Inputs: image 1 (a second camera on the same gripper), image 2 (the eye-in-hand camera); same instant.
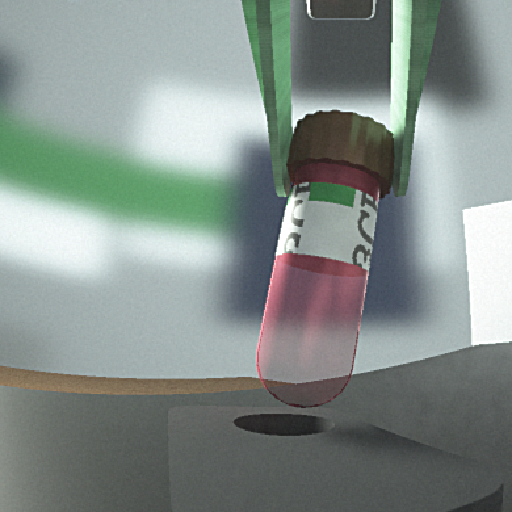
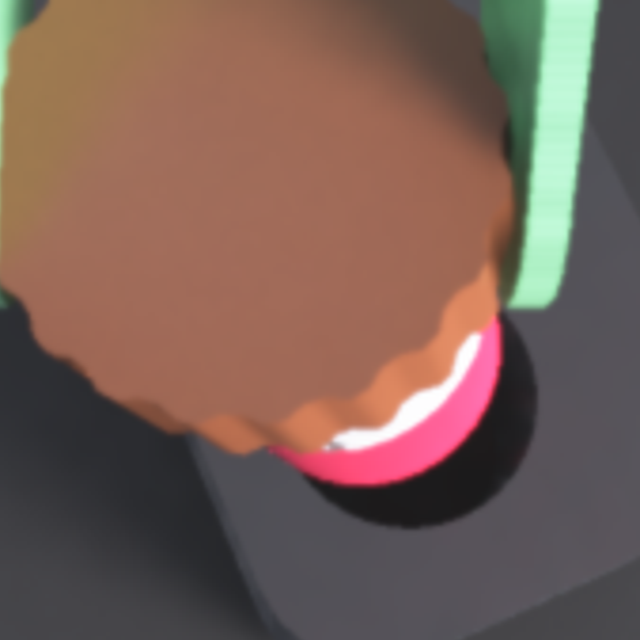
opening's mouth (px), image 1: (283, 423)
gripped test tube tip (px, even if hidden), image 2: (373, 365)
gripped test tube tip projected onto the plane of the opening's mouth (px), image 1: (296, 425)
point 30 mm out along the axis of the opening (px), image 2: (438, 318)
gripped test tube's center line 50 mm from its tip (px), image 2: (287, 230)
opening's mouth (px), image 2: (406, 394)
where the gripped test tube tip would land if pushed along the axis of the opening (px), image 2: (370, 376)
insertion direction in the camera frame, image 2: [0.00, 0.32, 0.95]
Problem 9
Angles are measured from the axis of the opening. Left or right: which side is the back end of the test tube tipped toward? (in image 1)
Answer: Right
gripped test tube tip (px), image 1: (296, 405)
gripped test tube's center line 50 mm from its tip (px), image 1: (334, 199)
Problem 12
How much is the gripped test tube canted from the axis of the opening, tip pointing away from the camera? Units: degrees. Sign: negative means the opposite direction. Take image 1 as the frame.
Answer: -1
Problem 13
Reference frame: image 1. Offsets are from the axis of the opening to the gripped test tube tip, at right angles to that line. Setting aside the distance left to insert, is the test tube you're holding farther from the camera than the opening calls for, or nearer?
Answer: Nearer
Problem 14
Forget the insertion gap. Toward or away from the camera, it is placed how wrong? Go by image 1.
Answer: Too much toward the camera
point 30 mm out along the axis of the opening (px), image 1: (285, 297)
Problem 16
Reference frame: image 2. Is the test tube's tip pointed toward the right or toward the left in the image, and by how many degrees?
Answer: Toward the right, 9°
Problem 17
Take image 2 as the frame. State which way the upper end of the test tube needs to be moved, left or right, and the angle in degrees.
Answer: Right, 9 degrees
